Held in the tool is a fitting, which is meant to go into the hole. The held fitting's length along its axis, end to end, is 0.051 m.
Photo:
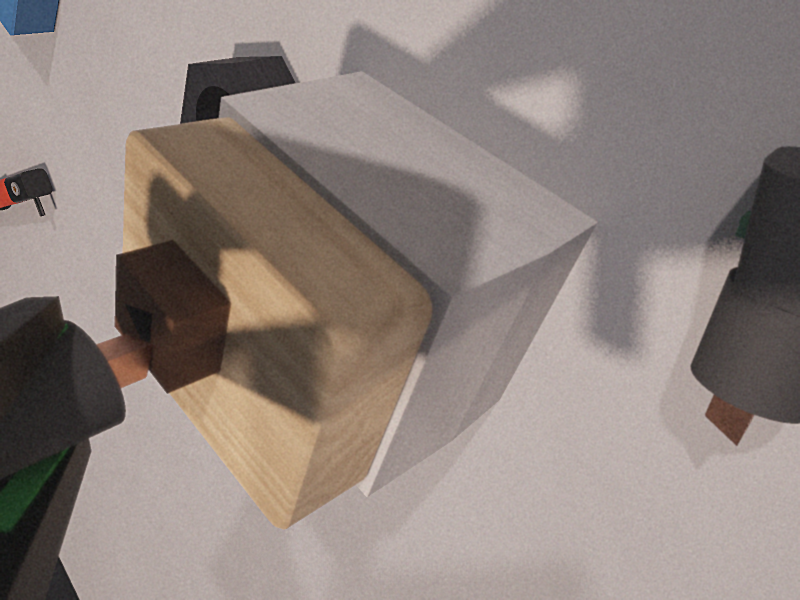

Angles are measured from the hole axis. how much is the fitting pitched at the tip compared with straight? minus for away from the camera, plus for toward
-5°
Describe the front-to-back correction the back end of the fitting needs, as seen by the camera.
Leaning away from the camera
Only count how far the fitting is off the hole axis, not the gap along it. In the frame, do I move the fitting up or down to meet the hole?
up
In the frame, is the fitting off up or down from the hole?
down
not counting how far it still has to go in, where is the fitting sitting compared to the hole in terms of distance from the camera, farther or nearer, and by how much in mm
farther, 2.6 mm
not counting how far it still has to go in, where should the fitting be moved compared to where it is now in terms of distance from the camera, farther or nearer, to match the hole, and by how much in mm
nearer, 2.6 mm
